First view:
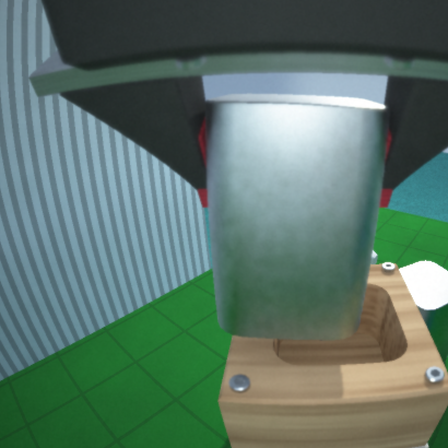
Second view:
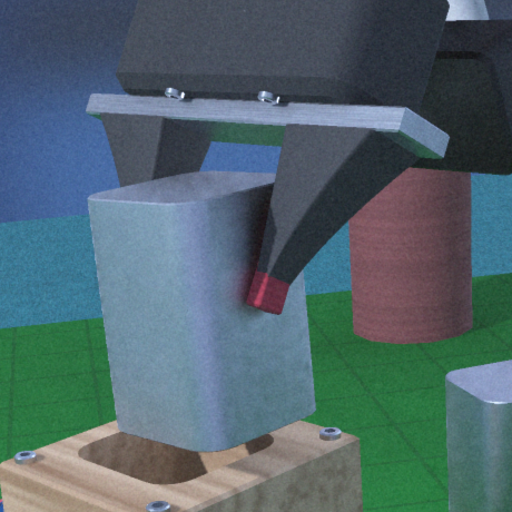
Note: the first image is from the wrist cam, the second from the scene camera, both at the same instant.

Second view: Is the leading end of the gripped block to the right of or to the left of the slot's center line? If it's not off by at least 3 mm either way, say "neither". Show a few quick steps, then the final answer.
Leading end at (216, 418), slot at (175, 445)
Gap along the axis ≈ 11.1 mm
Pushed straight in, it lands at (220, 458)
Its miss has a component of 43.1 px right
Scale that way ≈ 3.75 px/mm
Offset = 43.1 / 3.75 = 11.5 mm
So: right
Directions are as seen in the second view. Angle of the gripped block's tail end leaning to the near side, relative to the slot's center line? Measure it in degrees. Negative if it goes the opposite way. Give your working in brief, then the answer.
If it were straight, the gripped block would be seen about 70° from end-on
It's seen about 72° from end-on
Its tail end leans 72 - 70 = 2° to the far side, so its leading end points to the near side
So: -2
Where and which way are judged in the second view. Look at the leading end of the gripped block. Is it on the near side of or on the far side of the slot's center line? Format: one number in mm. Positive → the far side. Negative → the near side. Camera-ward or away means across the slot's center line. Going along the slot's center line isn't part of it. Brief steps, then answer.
The second view: leading end at (216, 418), slot at (175, 445)
The first view: leading end at (289, 295), slot at (337, 318)
Let g be the gap along the axis, d the offset away from the second view's camera, and s the offset to the right in the second view
s ≈ 11.5 mm
In the second view it looks 6.0 mm out along the axis: 0.93 g + 0.36 d - 0.01 s = 6.0
In the first view it looks -16.2 mm across the axis (right is positive): 0.86 d - 0.52 s = -16.2
Solving: g = 11.2 mm, d = -11.9 mm
So: -11.9
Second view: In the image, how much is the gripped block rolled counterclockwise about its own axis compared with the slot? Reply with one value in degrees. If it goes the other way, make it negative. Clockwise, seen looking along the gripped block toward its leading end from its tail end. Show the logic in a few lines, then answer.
Across its leading end, its midline runs from (156, 442) to (272, 396)
Matched to the slot, that would run from (156, 442) to (272, 396)
So it's rolled about 0°
So: 0
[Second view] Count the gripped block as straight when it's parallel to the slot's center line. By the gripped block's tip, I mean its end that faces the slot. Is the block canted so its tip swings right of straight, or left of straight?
Right
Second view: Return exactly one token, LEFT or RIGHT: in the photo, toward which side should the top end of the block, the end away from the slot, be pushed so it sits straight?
RIGHT
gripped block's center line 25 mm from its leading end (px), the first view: (292, 225)
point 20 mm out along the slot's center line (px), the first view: (341, 270)
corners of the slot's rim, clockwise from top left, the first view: (278, 284), (384, 282), (413, 359), (271, 365)
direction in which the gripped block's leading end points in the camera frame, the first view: [-0.04, 0.94, 0.34]
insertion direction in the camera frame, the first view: [0.00, 0.94, 0.34]
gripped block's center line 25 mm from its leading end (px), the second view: (206, 326)
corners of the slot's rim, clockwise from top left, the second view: (64, 452), (182, 408), (287, 439), (167, 490)
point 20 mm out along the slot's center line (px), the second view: (169, 375)
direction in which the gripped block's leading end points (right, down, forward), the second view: [0.10, 0.96, 0.27]
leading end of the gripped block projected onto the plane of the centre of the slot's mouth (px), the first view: (289, 321)
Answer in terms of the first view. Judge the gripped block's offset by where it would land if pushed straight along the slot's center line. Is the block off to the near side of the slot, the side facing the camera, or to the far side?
near
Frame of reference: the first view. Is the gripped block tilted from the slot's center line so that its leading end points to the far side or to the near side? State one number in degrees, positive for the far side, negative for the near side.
0
